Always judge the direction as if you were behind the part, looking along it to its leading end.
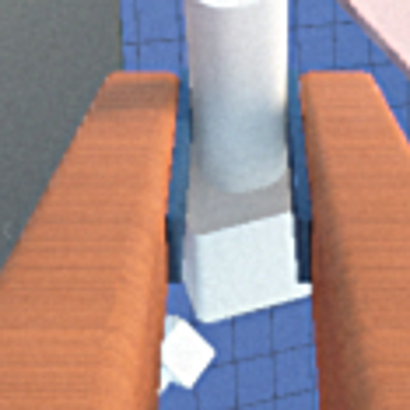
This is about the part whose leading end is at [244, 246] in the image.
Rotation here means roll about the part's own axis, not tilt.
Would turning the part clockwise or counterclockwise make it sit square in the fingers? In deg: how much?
clockwise, 18°
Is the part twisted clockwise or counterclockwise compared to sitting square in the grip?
counterclockwise
